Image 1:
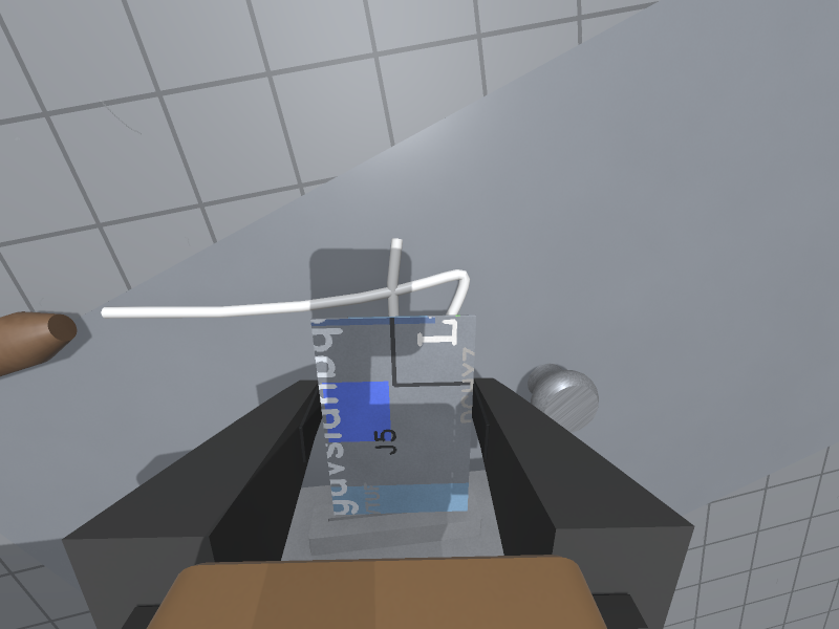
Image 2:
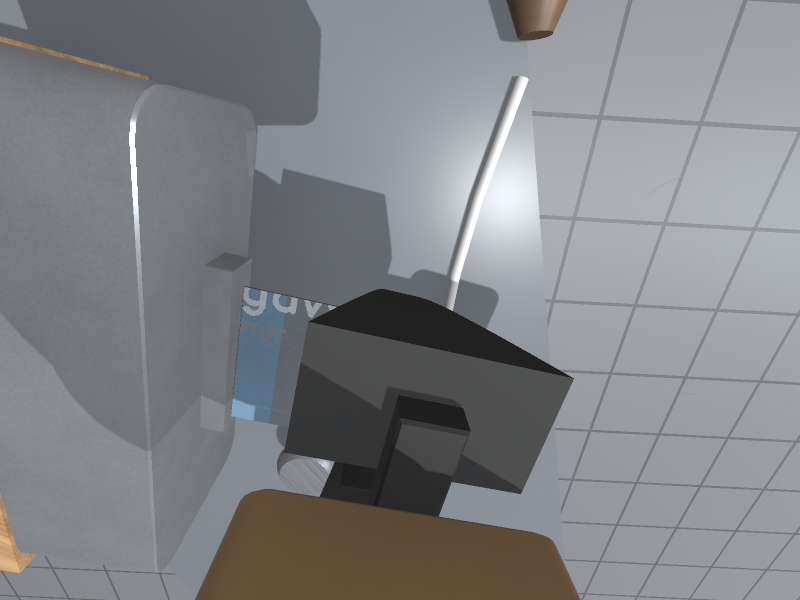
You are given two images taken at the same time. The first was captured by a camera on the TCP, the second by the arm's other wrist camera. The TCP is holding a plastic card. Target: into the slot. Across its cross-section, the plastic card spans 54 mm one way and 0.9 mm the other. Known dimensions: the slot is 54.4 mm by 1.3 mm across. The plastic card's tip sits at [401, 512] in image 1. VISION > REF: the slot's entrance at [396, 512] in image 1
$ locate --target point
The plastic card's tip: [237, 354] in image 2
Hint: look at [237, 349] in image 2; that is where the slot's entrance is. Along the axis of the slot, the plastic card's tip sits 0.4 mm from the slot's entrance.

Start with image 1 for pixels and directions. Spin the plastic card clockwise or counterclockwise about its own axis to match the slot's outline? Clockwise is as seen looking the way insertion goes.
counterclockwise
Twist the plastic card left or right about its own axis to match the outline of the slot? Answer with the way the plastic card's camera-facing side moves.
right
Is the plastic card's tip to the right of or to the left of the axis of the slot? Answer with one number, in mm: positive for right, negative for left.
+1.9
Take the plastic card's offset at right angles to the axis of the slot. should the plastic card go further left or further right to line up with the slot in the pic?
further left
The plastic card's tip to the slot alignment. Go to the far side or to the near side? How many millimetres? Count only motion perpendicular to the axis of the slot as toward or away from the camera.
far side, 0.3 mm
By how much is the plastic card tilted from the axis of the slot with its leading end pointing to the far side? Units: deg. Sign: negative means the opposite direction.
+1
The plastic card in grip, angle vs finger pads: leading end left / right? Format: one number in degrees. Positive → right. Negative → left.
+1
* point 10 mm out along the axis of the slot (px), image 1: [395, 493]
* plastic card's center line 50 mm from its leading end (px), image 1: [397, 409]
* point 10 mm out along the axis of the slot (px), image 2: [264, 355]
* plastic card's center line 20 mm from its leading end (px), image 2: [291, 365]
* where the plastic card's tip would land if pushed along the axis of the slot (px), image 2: [236, 354]
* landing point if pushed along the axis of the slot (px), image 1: [401, 512]
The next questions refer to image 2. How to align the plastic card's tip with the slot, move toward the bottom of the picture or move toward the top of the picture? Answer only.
up
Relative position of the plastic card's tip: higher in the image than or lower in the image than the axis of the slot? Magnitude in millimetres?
lower, 1.8 mm
